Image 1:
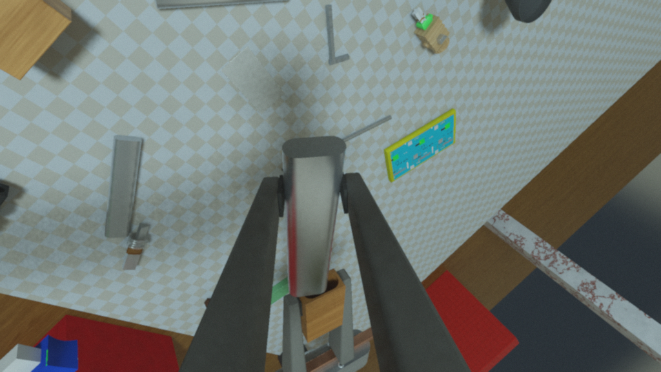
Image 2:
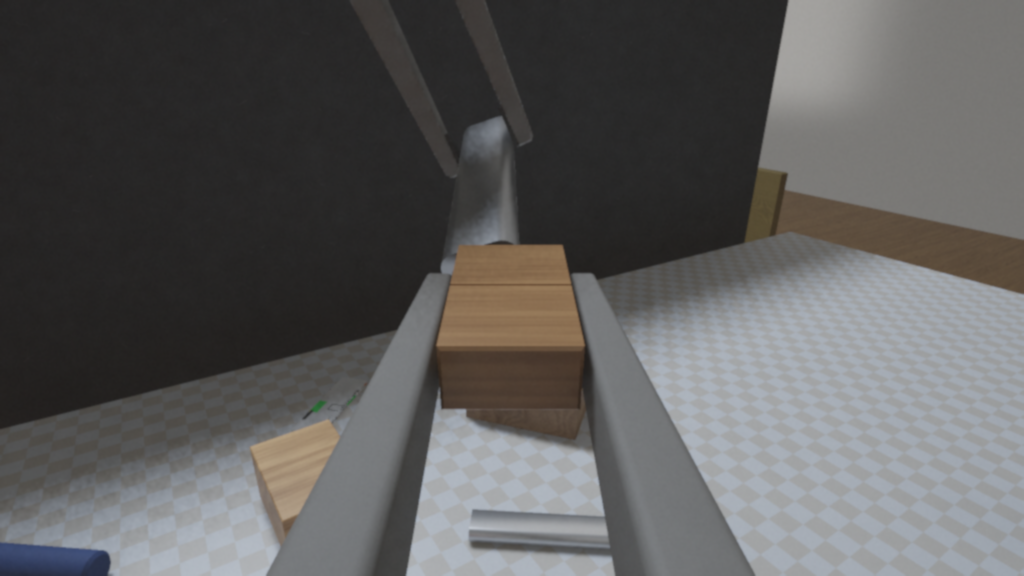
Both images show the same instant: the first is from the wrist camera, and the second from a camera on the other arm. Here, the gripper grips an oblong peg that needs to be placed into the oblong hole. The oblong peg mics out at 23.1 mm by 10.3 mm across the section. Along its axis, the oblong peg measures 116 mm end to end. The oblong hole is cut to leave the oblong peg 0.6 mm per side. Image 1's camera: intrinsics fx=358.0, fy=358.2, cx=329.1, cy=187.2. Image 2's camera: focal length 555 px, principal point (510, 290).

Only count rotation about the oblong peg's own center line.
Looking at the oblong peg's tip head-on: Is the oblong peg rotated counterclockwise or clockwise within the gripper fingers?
clockwise
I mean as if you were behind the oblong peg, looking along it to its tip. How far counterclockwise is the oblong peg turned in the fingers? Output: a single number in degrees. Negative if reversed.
6
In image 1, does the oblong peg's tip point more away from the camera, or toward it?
away
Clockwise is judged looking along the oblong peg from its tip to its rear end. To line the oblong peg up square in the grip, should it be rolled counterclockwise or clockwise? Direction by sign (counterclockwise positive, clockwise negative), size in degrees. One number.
6
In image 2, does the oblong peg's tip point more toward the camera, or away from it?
toward
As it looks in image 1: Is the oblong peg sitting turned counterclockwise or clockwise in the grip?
counterclockwise
